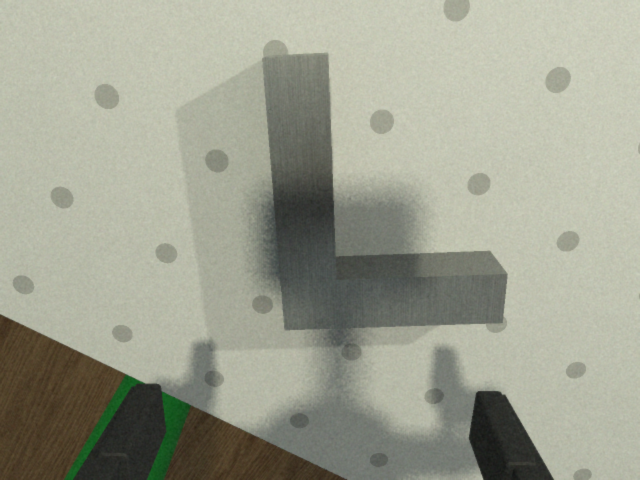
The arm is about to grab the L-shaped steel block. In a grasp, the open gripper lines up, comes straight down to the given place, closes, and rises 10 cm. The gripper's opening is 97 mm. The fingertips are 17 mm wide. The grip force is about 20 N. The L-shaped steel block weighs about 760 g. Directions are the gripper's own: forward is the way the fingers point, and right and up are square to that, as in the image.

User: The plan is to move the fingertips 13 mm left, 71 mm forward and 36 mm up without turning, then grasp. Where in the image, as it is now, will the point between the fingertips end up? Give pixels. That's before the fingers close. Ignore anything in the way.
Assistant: (291, 226)

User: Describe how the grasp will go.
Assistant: It's held firmly, and lifts cleanly.

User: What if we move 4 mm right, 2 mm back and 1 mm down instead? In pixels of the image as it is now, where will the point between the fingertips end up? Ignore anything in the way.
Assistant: (331, 418)

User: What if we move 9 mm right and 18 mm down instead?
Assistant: (344, 455)
